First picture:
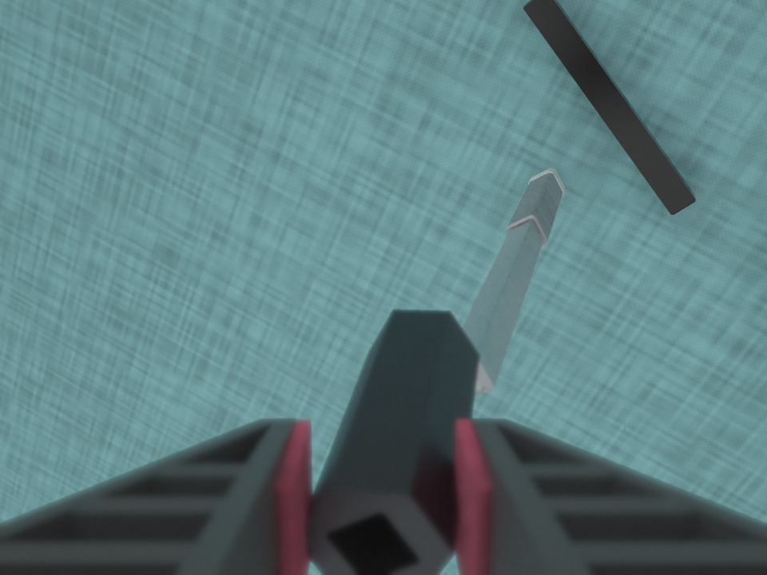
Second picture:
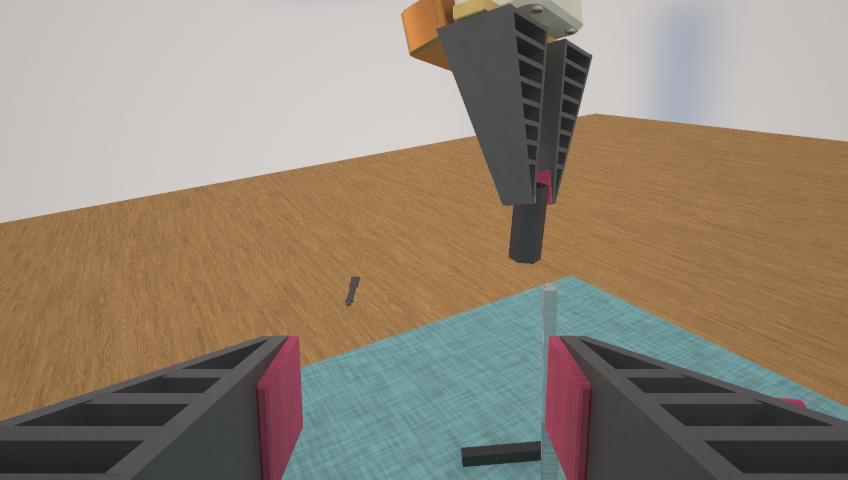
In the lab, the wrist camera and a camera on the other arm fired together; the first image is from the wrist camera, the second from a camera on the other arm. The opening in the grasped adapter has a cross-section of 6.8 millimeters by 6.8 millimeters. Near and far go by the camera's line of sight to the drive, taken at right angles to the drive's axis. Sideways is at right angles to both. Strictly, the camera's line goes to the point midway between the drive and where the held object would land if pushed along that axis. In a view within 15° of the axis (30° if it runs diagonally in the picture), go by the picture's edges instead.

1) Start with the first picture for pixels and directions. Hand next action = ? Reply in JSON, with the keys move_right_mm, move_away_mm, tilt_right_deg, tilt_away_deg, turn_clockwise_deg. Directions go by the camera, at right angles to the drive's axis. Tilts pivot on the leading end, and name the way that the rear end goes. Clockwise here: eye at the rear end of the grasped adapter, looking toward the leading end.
{"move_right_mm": 7.3, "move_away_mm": 9.0, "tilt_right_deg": -7, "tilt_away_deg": -1, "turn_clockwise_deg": 2}
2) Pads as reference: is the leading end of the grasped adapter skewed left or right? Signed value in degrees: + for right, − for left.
10.4
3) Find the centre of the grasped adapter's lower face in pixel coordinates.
(423,352)
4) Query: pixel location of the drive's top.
(466,383)
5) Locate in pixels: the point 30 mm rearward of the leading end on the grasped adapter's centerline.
(383,506)
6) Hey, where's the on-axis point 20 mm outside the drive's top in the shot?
(436,456)
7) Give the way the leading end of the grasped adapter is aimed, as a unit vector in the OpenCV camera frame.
[0.18, -0.43, 0.88]
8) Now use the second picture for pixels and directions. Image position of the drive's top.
(549,284)
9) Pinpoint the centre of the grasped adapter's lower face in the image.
(524,258)
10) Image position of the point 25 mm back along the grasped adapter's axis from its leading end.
(529,207)
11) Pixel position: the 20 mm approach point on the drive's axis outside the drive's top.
(549,245)
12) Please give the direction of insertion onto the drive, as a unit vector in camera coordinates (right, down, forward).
[0.08, 0.93, 0.36]
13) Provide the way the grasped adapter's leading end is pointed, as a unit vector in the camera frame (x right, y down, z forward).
[-0.04, 0.95, 0.31]
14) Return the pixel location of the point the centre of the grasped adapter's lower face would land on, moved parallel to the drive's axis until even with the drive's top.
(524,282)
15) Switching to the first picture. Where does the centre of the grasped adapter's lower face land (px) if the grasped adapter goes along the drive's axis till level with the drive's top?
(444,315)
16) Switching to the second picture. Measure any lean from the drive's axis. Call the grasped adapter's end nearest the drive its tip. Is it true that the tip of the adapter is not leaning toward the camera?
No
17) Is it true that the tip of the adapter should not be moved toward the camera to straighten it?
Yes
